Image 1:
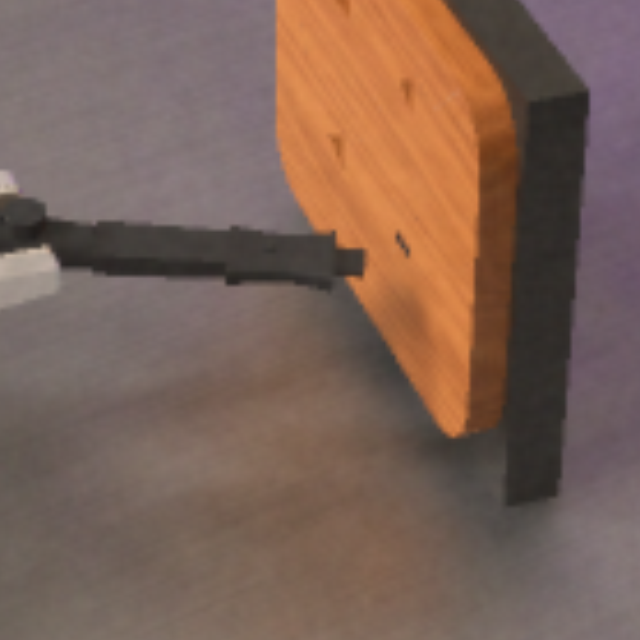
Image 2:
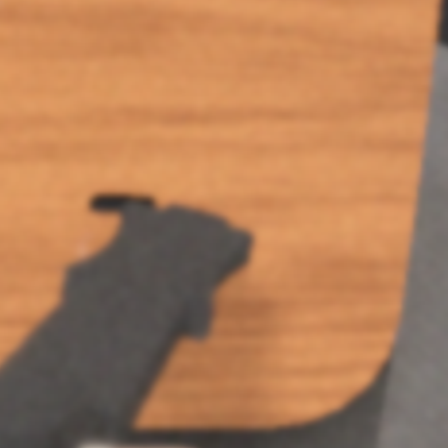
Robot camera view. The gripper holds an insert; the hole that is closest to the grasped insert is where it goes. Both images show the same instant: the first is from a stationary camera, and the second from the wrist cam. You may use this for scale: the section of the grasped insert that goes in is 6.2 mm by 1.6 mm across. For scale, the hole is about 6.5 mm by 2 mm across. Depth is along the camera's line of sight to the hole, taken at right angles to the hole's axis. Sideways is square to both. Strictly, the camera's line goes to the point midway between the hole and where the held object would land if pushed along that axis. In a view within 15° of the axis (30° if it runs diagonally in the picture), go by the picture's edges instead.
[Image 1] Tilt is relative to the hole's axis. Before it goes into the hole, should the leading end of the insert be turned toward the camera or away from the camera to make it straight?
away

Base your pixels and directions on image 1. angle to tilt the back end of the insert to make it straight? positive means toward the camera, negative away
+18°

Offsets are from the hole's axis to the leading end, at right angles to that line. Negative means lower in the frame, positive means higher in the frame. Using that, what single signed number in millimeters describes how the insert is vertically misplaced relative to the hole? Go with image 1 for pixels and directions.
-1.9 mm

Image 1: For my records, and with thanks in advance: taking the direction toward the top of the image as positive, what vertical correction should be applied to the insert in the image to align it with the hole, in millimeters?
+1.9 mm

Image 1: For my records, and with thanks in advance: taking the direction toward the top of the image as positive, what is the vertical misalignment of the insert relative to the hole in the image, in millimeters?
-1.9 mm

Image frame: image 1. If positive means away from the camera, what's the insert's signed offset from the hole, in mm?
-5.5 mm

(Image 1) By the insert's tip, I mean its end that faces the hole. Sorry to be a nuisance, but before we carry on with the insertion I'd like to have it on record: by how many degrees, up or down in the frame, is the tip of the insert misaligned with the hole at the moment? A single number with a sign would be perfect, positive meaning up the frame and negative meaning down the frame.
-15°

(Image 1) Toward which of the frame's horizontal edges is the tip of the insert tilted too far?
Toward the bottom edge

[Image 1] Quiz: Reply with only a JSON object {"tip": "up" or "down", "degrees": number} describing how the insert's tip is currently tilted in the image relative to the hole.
{"tip": "down", "degrees": 15}
